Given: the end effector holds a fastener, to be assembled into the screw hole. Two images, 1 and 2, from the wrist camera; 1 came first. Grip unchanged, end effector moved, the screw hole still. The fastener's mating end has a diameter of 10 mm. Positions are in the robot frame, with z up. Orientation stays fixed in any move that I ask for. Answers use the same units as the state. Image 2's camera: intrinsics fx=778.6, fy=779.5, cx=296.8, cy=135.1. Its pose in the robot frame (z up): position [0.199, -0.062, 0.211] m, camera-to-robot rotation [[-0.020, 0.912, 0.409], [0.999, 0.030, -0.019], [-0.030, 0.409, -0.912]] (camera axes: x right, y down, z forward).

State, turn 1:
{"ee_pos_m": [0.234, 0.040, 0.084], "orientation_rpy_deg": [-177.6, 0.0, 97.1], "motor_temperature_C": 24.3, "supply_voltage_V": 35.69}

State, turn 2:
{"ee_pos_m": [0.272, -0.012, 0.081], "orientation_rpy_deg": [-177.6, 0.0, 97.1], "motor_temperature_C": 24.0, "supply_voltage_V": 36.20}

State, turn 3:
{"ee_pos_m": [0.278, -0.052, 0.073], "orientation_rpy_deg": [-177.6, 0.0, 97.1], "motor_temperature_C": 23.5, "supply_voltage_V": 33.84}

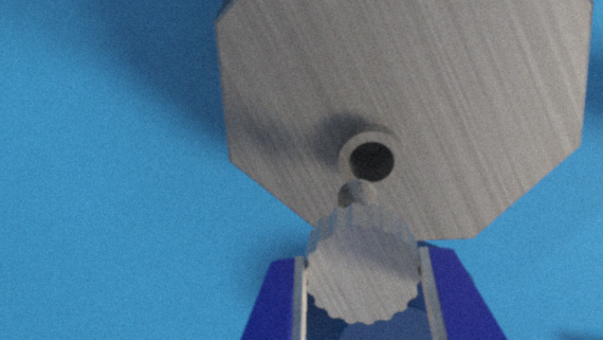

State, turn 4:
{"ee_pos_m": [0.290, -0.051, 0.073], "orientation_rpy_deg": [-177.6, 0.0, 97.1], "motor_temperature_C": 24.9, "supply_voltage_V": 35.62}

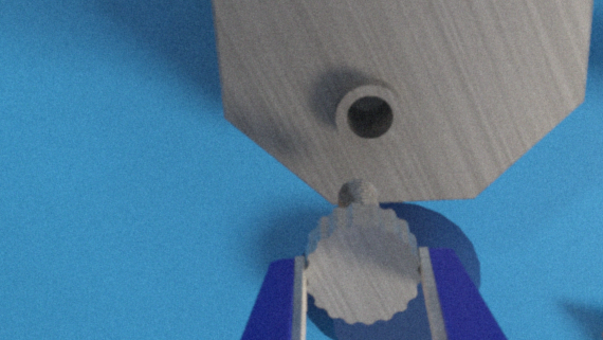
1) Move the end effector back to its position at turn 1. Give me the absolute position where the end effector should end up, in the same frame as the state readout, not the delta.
[0.234, 0.040, 0.084]

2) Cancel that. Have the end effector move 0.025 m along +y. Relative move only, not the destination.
[0.000, 0.025, 0.000]
